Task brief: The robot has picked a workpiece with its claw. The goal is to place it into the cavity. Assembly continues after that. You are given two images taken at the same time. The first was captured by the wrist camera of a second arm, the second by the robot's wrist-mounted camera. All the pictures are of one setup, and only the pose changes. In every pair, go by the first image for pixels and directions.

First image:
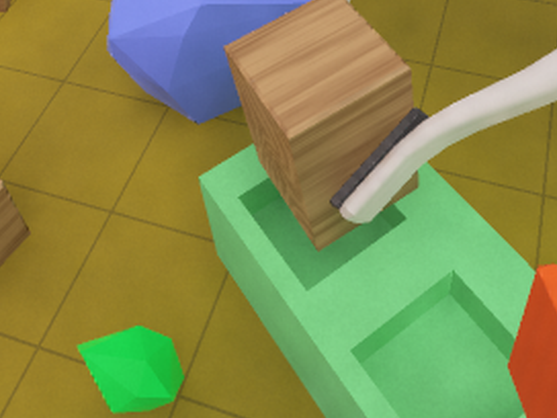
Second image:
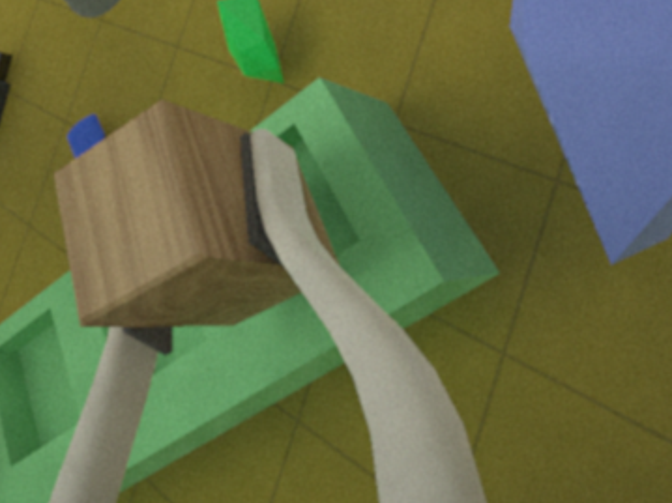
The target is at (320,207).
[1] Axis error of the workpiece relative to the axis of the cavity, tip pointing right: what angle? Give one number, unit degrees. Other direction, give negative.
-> 4.9
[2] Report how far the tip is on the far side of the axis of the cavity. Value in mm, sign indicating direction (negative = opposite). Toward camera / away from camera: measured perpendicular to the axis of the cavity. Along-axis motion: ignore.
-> 2.8
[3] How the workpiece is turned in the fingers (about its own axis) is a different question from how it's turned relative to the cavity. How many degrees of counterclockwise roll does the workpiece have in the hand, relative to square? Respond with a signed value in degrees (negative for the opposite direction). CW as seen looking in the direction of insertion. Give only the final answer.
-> -4.8
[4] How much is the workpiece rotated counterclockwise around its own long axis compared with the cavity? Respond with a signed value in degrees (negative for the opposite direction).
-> -4.9
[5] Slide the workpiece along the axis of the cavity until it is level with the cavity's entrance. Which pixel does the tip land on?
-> (338,196)

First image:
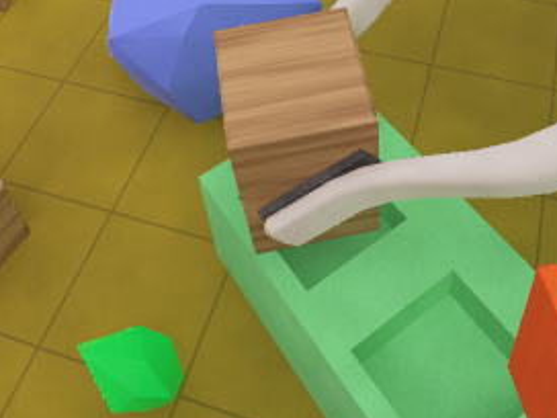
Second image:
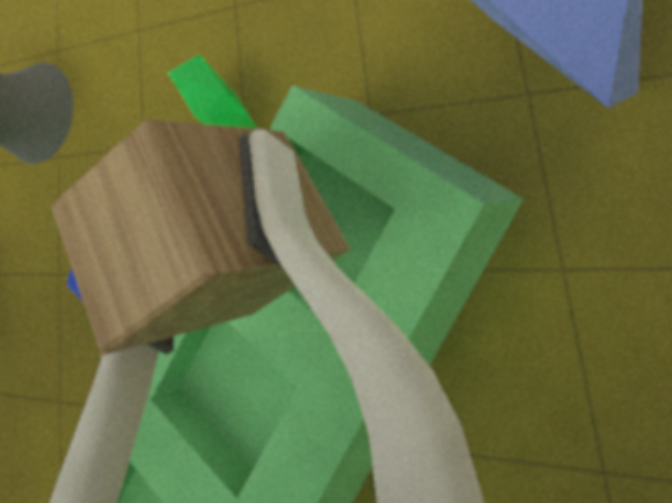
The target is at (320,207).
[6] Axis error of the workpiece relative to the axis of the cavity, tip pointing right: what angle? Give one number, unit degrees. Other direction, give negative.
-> 1.6
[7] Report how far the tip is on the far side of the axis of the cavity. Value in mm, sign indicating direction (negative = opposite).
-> -1.8
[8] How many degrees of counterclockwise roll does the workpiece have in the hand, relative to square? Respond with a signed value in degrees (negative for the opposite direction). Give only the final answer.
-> 0.0
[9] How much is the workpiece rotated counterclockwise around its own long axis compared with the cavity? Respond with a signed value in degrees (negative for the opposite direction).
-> -25.8
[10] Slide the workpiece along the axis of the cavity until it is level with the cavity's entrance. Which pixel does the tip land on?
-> (310,215)

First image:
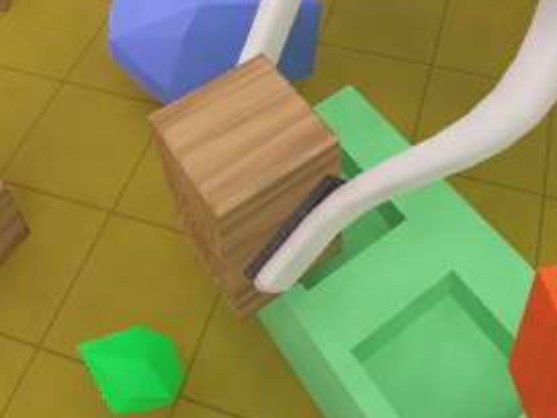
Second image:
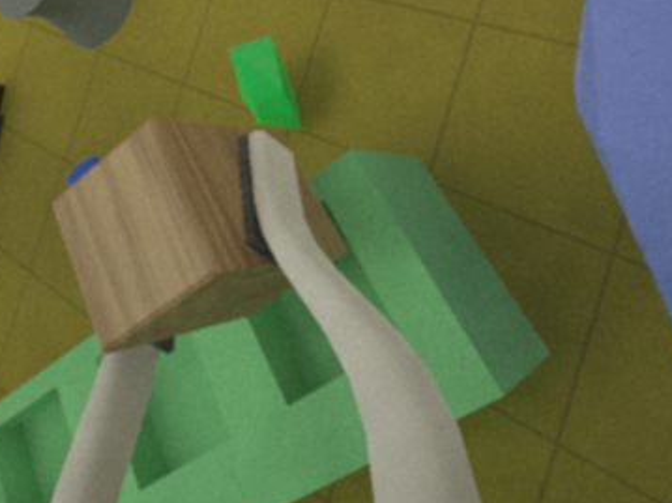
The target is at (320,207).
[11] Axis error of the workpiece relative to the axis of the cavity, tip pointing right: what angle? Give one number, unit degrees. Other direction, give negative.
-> -0.3
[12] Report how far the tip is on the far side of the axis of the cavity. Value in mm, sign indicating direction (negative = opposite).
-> -7.4
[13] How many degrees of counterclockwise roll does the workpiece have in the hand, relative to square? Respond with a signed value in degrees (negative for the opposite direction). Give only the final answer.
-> 0.0
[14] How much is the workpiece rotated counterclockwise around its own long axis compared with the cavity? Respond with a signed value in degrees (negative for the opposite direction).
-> 0.0
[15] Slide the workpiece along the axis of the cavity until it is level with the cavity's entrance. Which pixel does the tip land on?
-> (260,244)

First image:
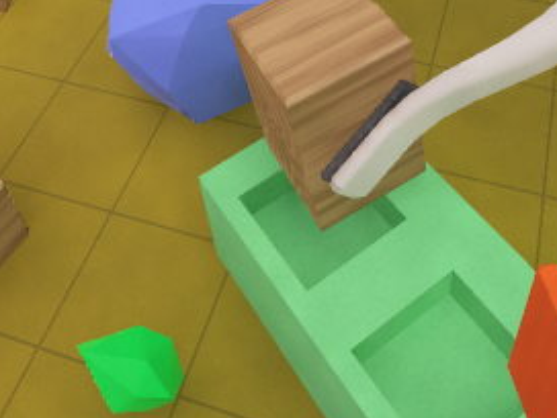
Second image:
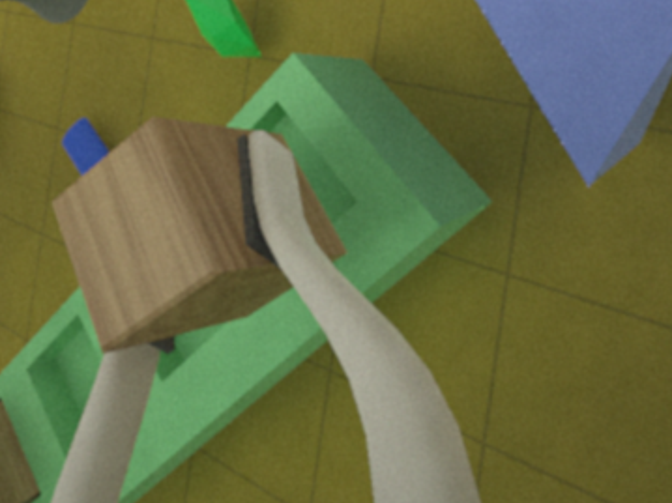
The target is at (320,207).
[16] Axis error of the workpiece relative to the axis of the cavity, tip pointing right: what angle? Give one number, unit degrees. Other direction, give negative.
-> 6.5
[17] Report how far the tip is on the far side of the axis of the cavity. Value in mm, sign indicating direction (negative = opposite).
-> 4.8
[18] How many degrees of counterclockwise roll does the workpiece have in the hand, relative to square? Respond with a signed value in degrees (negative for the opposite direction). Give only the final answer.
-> -0.3
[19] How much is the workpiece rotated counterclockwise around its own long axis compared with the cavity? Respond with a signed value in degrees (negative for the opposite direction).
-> -7.1
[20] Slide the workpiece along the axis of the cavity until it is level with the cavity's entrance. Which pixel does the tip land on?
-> (345,189)

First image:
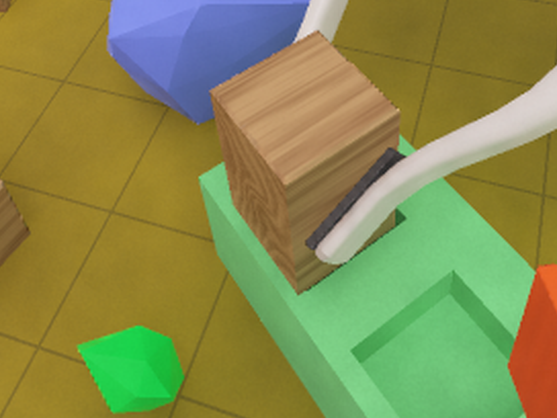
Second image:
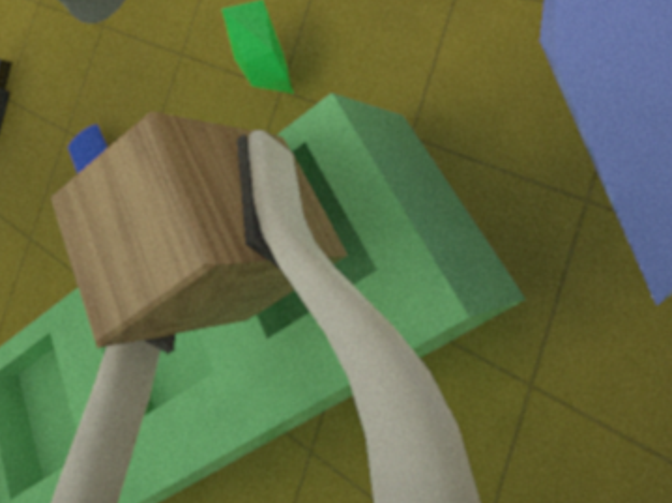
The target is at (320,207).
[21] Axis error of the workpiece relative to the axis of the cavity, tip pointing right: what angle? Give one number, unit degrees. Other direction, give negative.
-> 0.0
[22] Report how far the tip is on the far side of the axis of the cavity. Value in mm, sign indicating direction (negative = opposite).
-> -3.6
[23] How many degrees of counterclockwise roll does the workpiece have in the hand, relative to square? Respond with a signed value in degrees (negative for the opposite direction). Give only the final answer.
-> 0.0
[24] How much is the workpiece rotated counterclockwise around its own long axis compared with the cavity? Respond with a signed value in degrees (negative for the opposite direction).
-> 0.0
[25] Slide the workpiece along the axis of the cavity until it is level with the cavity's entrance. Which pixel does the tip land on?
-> (312,221)
